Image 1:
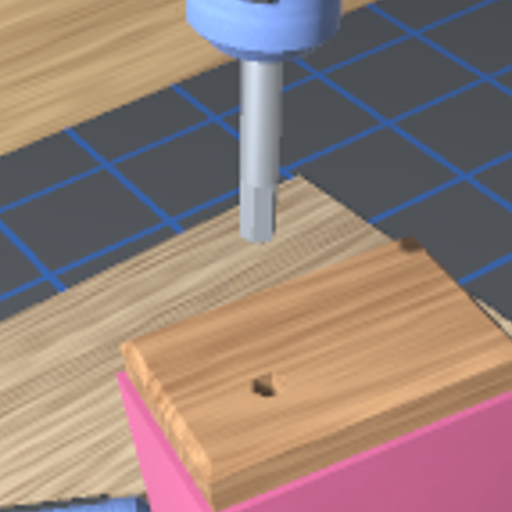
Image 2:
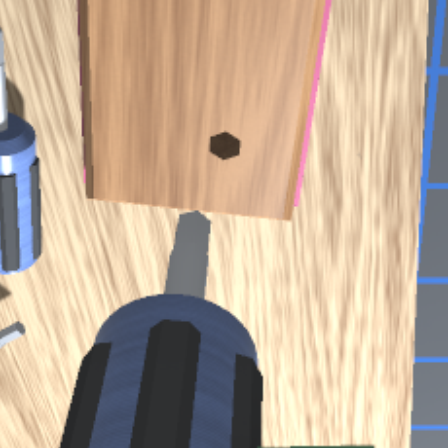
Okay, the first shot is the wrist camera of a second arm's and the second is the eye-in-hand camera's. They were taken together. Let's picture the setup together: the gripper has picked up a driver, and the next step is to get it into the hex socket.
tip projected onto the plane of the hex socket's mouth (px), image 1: (278, 366)
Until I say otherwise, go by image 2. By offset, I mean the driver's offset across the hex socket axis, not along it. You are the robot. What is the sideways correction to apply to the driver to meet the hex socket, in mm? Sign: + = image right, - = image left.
+3.5 mm
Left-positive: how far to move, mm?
-3.5 mm
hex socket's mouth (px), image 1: (269, 385)
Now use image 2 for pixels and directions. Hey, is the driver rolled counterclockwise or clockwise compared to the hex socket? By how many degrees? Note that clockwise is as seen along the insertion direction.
clockwise, 7.8°
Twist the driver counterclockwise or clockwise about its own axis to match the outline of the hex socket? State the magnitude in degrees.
counterclockwise, 7.8°
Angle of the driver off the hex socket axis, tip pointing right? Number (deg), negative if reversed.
-0.3
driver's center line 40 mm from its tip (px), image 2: (172, 387)
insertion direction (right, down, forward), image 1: [0.07, 0.70, 0.71]
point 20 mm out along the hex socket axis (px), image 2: (216, 217)
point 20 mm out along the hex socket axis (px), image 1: (252, 286)
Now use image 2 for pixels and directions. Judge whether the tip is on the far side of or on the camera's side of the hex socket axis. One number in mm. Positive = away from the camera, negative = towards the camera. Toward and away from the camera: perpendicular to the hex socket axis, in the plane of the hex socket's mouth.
-3.1
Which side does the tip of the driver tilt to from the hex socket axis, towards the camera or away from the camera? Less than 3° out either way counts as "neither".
away
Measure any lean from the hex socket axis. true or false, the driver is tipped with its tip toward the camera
false
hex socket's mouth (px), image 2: (224, 146)
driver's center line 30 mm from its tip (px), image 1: (262, 49)
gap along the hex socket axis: 26.1 mm
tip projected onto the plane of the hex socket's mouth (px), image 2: (206, 128)
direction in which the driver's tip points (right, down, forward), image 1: [-0.08, 0.75, 0.66]
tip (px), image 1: (257, 235)
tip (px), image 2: (193, 224)
